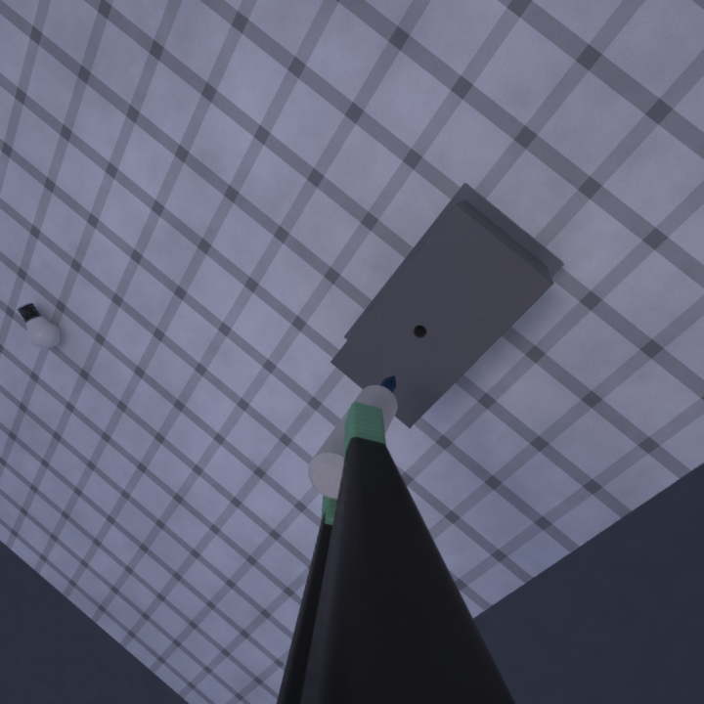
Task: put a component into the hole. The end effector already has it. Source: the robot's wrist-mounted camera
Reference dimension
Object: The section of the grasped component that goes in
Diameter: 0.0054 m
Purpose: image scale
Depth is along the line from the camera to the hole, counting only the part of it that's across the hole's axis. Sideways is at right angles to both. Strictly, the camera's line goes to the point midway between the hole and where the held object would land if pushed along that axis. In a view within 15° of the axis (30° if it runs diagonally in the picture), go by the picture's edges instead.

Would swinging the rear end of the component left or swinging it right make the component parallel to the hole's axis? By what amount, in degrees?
0 deg

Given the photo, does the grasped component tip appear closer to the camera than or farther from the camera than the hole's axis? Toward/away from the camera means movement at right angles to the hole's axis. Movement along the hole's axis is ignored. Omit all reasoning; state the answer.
farther

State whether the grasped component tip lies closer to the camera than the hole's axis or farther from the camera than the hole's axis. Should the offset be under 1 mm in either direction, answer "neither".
farther

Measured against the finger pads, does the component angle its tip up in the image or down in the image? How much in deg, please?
0 deg

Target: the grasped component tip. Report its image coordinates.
[394, 376]

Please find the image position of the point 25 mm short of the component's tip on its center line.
[377, 403]

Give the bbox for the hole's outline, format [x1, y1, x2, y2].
[413, 325, 426, 337]

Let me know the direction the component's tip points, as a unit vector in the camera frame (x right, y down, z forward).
[0.31, -0.33, 0.89]

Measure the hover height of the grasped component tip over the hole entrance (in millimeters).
43.4

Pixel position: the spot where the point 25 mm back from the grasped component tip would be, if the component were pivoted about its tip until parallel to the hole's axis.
[377, 403]

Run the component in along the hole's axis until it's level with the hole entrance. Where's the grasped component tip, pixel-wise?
[414, 342]
